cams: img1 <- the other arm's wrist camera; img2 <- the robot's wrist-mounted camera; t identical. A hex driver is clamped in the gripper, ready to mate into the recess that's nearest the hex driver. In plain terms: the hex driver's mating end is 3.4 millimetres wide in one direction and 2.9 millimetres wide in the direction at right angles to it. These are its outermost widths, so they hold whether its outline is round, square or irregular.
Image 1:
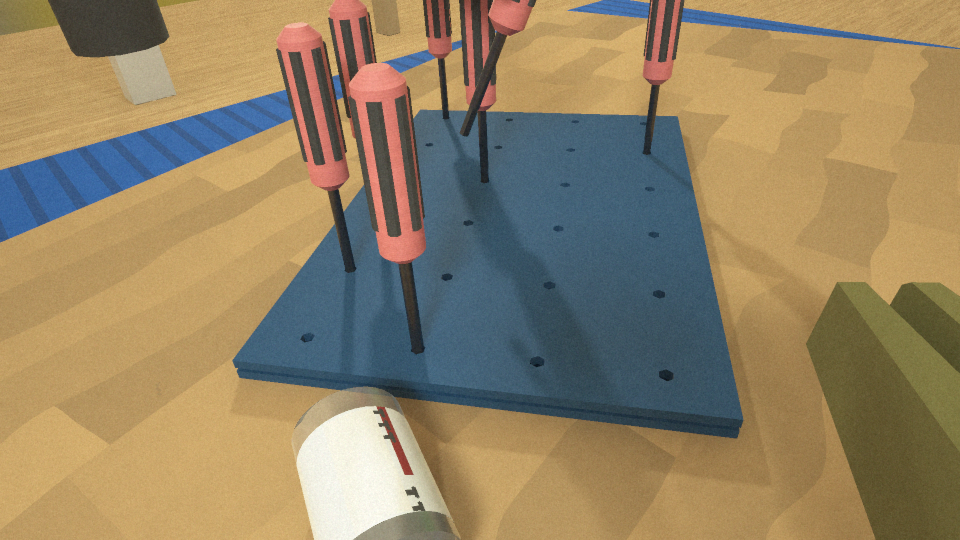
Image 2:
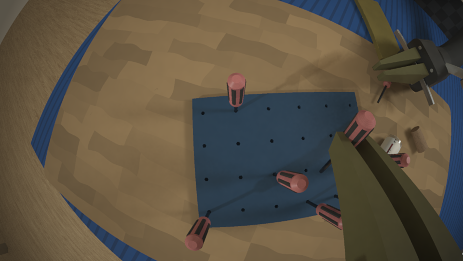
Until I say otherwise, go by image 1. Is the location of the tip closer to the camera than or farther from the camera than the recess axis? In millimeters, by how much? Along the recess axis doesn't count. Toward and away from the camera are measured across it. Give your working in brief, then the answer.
Image 1: tip at (463, 134), recess at (468, 223)
Image 2: tip at (320, 171), recess at (306, 170)
Let g be the gap along the axis, d the offset away from image 1's camera, and s the offset to the right in image 1
s ≈ 0.6 mm
In image 1 it looks 29.4 mm out along the axis: 0.85 g + 0.52 d = 29.4
In image 2 it looks 12.9 mm out along the axis: 0.37 g - 0.82 d - 0.44 s = 12.9
Solving: g = 34.8 mm, d = -0.4 mm
=> closer, 0.4 mm

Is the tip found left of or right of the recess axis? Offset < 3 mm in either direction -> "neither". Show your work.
Tip at (463, 134), recess at (468, 223)
Gap along the axis ≈ 34.5 mm
Pushed straight in, it lands at (469, 223)
Its miss has a component of 1.6 px right
Scale that way ≈ 2.71 px/mm
Offset = 1.6 / 2.71 = 0.6 mm
=> neither

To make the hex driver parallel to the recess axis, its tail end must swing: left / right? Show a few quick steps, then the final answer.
Tip at (463, 134)
30 mm back along its center line: (496, 47)
If it were straight, that would be at (457, 40)
The difference has a component of 38.5 px right
At about 3.31 px/mm, that's 38.5 / 3.31 = 11.6 mm
Its tail end leans asin(11.6 / 30) = 23° that way, so its tip points left
=> left

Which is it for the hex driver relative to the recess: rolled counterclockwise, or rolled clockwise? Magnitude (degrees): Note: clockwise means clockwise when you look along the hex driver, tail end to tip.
Can't tell exactly from this view: probably between 33° clockwise and 13° counterclockwise. I'd look again from closer, or from another side.

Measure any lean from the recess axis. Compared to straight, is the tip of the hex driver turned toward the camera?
No
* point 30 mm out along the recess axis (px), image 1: (463, 147)
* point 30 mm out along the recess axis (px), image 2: (318, 172)
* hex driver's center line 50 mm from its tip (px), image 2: (345, 144)
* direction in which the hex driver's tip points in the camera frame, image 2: [0.08, 0.53, 0.85]
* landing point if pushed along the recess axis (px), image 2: (306, 169)

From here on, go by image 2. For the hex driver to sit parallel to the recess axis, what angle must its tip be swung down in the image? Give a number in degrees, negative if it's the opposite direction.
-21

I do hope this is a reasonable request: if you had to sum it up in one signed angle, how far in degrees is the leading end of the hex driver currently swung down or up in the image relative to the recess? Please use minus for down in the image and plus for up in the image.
-21°
